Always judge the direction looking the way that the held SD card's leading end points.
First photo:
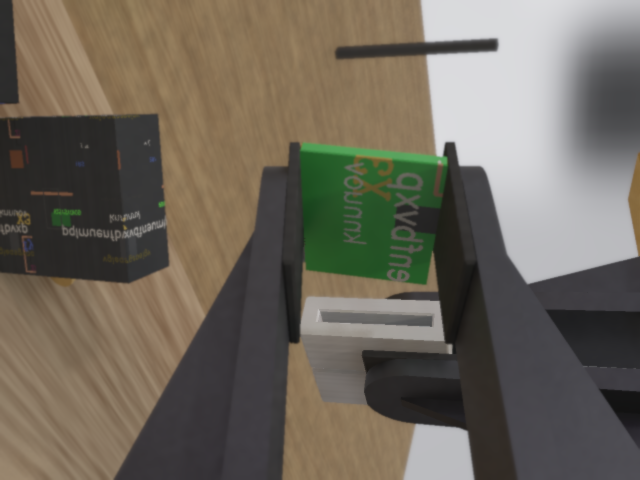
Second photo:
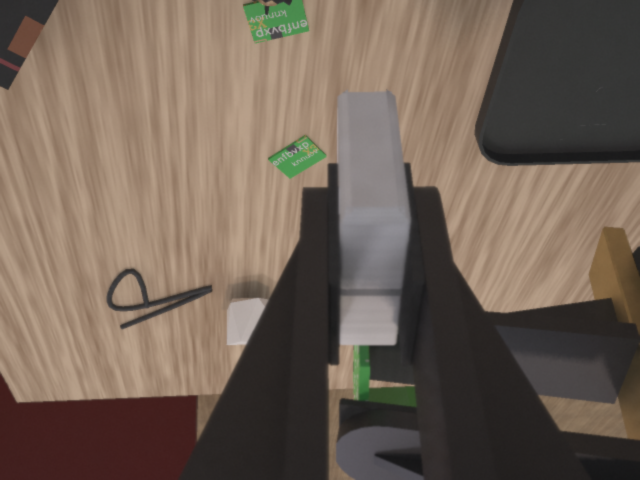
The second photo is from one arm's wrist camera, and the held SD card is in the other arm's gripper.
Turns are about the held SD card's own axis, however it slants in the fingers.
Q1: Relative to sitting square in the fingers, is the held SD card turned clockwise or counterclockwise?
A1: Clockwise
